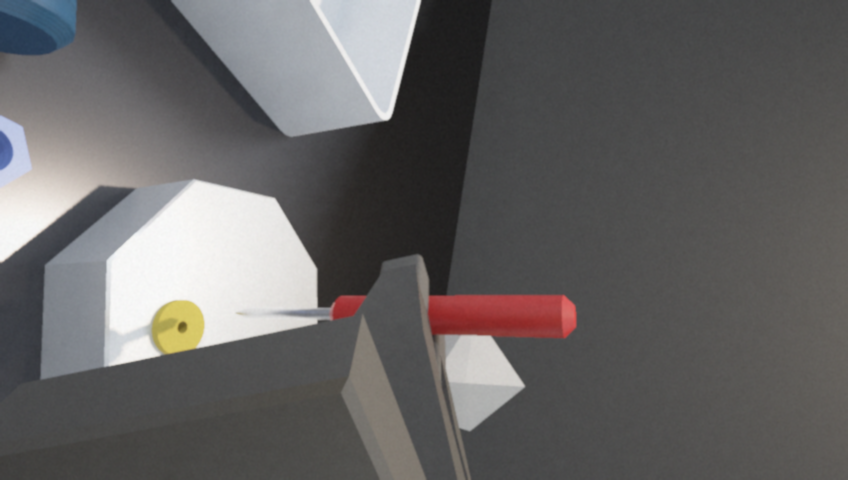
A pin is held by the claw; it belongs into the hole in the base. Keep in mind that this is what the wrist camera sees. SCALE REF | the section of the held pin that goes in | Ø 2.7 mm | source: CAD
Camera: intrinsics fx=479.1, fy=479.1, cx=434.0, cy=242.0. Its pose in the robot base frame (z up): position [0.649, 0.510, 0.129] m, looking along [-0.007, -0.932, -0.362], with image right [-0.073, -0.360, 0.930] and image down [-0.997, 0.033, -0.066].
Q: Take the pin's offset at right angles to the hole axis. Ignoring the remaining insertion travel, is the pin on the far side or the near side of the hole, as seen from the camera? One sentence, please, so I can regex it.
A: It is on the far side.
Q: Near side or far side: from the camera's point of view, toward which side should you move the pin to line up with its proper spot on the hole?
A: Near side
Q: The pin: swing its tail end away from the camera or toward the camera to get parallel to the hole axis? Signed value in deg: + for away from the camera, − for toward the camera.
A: -1.4
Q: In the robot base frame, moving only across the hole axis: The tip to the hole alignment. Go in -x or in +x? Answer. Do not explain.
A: -x
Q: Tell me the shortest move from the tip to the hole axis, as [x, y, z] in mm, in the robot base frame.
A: [-2.7, 5.2, 0.0]
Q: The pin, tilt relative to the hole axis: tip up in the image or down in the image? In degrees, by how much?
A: Up, 1.2°
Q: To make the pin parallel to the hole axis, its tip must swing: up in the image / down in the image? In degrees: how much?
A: Down, 1.2°
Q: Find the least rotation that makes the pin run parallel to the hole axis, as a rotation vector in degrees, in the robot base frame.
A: [-1, 1, 0]
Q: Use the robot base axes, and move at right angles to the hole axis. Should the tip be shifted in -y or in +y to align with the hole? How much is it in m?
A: +y, 0.0052 m
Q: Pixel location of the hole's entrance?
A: (182, 327)
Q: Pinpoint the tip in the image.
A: (235, 312)
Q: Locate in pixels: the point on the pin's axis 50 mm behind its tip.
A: (417, 314)
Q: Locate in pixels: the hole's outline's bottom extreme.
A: (182, 333)
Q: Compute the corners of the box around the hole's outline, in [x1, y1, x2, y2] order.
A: [177, 321, 187, 333]
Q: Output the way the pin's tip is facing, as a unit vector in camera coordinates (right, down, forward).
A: [-0.94, 0.04, 0.34]
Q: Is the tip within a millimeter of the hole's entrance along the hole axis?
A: No
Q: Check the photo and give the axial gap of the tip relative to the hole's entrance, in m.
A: 0.0125 m
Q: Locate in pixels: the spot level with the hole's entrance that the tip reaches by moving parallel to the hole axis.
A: (198, 313)
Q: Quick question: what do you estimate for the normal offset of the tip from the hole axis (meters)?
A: 0.0058 m
